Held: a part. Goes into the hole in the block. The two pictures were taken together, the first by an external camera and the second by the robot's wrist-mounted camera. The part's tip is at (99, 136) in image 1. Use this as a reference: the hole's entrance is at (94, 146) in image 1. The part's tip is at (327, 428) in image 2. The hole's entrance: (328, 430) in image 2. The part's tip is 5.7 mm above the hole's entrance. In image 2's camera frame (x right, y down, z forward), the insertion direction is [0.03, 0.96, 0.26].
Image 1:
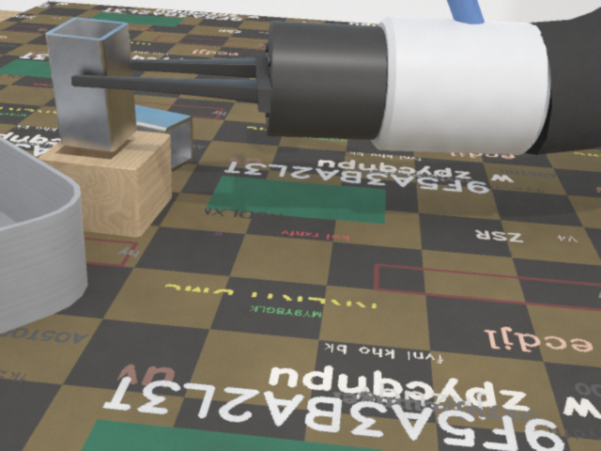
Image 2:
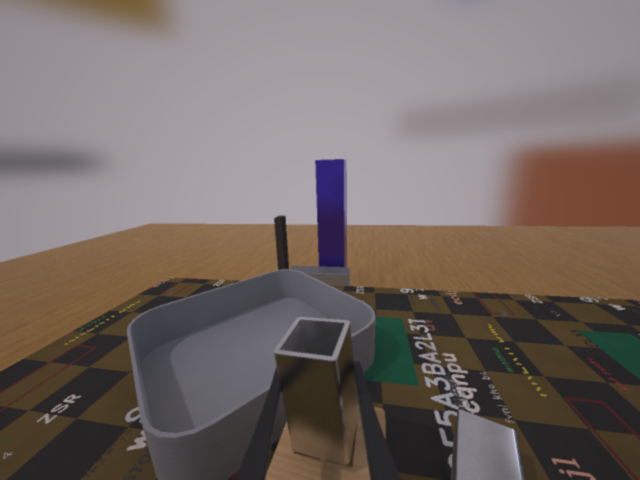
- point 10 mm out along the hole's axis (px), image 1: (93, 128)
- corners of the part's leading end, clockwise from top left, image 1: (59, 144), (87, 122), (138, 129), (113, 152)
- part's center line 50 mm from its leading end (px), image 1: (89, 42)
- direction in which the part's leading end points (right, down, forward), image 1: [-0.03, 0.86, 0.51]
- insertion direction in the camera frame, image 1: [-0.05, 0.90, 0.43]
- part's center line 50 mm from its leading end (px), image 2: (315, 348)
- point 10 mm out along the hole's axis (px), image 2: (327, 416)
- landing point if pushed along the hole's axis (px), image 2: (327, 436)
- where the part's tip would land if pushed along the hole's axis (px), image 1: (100, 146)

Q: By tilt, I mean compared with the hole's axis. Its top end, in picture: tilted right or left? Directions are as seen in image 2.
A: left

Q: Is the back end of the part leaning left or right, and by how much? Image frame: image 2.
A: Left, 5°

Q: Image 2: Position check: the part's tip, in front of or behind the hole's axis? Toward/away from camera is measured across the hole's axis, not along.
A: in front

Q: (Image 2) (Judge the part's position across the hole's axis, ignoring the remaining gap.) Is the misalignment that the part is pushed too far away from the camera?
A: No

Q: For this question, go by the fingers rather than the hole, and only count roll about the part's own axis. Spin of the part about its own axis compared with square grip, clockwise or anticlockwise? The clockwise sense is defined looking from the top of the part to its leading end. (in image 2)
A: clockwise

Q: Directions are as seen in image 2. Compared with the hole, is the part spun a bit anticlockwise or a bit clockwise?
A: clockwise

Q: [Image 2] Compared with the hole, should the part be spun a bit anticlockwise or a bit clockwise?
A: anticlockwise

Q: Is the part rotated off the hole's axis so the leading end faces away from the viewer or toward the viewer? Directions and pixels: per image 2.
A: toward
